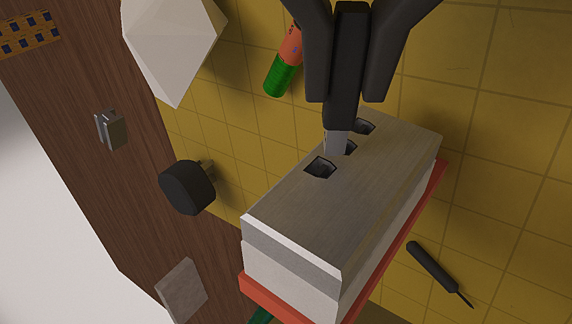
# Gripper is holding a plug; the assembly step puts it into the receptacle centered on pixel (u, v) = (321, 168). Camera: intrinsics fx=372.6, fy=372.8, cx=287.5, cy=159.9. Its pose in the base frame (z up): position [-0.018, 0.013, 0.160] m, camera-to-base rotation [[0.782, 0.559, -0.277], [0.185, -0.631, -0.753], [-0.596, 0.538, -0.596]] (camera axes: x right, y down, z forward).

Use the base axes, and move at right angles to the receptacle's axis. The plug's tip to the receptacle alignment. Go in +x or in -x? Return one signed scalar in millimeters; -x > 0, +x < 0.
+0.3
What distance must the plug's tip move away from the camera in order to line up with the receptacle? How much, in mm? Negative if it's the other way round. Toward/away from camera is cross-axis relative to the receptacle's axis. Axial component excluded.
-6.3
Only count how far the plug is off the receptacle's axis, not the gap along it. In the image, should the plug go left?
Yes
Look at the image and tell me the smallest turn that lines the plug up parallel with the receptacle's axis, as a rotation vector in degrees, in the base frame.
[1, 0, 1]
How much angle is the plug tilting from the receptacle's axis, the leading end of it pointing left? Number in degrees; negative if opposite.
+1
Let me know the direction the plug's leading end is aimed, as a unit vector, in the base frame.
[0.21, -0.98, 0.01]
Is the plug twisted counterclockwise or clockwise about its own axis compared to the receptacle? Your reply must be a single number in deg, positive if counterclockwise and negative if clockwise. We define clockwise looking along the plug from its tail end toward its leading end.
+37
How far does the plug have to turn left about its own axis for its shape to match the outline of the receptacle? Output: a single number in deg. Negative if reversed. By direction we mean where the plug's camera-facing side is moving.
+37
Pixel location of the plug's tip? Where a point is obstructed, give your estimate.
(333, 149)
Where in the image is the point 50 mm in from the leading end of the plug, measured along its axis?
(353, 7)
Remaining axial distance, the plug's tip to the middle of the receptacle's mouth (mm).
4.1 mm
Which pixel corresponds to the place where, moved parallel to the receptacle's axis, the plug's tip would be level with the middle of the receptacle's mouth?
(332, 157)
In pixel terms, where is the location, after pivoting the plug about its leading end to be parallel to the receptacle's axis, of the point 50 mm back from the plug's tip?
(350, 7)
